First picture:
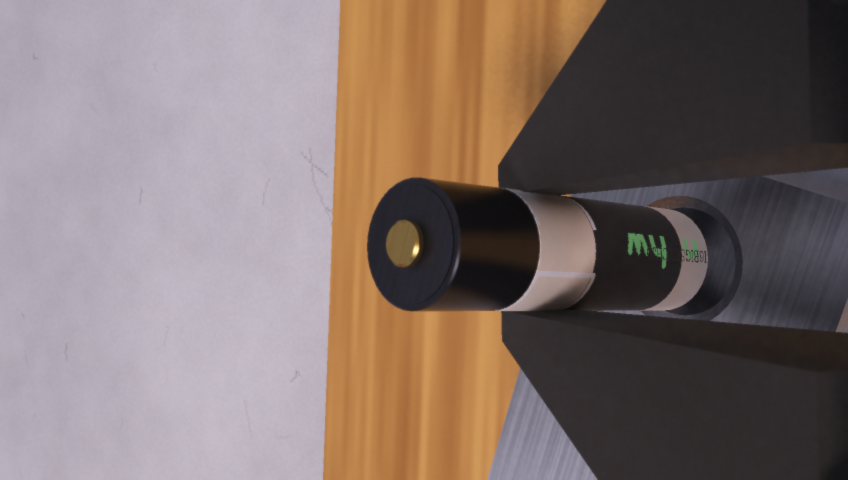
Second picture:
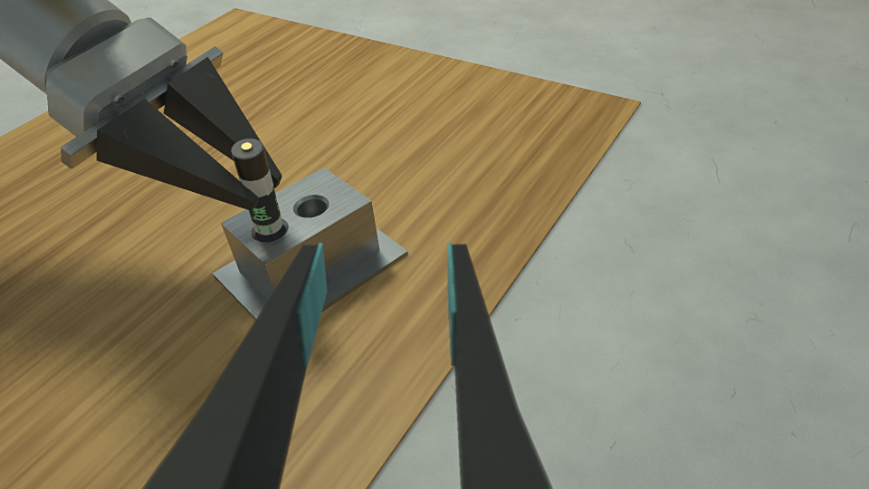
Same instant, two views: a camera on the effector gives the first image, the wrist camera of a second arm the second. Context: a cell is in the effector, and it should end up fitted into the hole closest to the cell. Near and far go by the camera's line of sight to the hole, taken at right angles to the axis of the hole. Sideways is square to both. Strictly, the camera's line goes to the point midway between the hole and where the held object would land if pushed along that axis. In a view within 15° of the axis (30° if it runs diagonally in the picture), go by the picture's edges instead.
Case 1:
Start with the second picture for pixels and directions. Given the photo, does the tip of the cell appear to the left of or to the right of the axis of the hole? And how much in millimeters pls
0 mm
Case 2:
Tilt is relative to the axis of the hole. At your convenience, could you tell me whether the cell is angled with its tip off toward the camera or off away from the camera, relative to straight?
Away
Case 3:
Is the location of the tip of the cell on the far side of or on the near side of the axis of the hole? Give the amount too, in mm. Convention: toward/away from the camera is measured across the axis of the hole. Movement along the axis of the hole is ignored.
near side, 1 mm
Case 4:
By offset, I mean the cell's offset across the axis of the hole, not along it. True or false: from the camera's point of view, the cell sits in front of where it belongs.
True
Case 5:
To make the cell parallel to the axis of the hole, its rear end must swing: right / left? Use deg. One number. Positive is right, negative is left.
-1
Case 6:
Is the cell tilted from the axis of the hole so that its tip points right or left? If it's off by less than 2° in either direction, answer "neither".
neither
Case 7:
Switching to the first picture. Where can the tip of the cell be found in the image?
(663, 259)
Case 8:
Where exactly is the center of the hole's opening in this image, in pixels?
(678, 261)
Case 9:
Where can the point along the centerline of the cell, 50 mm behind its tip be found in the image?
(409, 243)
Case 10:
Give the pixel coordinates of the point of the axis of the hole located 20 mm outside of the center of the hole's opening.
(611, 266)
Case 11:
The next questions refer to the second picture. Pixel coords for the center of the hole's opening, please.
(269, 229)
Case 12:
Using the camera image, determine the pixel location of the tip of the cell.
(268, 224)
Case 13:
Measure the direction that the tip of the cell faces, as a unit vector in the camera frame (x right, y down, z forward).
[0.00, 0.65, 0.76]
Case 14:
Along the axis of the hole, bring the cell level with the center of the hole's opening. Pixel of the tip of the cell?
(270, 230)
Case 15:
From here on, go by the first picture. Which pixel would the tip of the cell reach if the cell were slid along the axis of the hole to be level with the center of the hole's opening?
(674, 259)
